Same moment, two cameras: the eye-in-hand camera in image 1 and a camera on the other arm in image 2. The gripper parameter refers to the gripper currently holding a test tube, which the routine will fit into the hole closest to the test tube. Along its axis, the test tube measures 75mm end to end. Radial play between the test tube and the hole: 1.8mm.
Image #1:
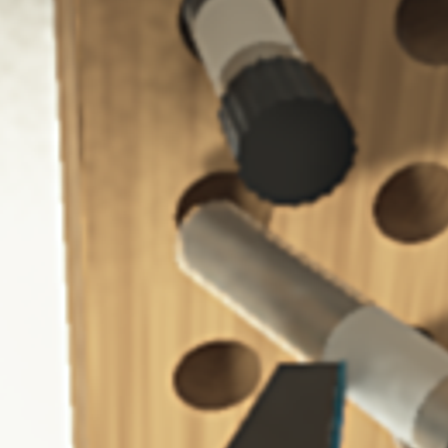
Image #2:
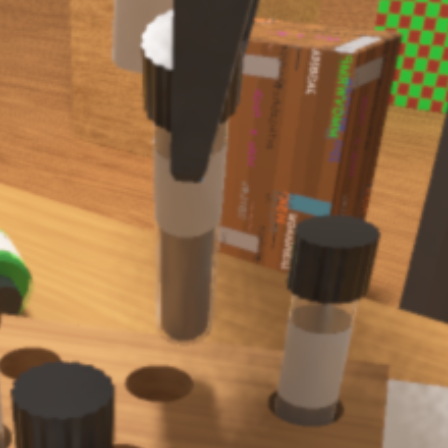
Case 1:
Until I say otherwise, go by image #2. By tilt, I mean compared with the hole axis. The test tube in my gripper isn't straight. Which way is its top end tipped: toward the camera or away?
Toward the camera.
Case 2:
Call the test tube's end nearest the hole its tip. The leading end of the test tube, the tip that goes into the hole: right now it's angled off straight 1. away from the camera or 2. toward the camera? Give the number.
1
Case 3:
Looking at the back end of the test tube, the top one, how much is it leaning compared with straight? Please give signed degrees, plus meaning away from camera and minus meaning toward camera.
-24°
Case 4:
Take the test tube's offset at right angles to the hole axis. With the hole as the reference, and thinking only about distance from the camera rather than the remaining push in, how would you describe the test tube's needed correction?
Closer to the camera
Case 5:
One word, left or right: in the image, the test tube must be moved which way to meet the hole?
left
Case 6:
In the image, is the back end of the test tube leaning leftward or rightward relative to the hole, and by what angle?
Leftward, 2°
